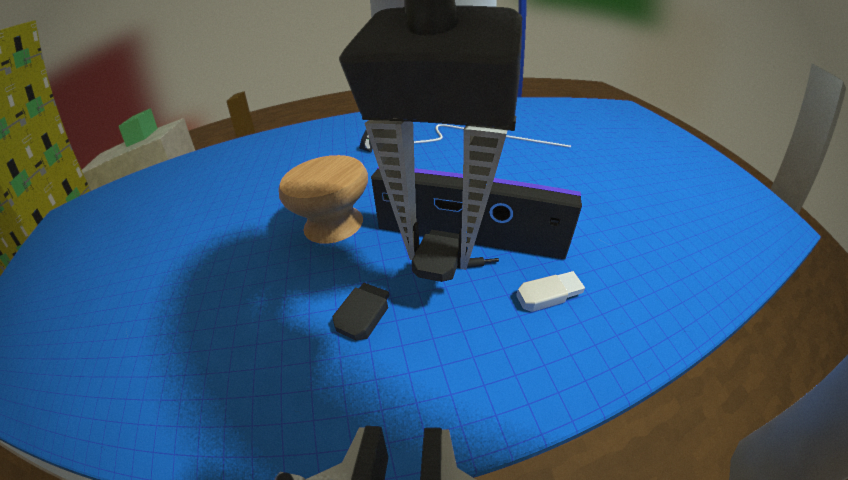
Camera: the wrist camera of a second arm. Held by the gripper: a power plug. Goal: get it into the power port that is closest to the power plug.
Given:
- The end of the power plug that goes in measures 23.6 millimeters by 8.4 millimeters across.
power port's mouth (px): (448, 205)
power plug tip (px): (446, 236)
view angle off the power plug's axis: 39°
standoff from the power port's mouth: 36.0 mm
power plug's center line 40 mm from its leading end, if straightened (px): (432, 272)
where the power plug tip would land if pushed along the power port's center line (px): (456, 210)
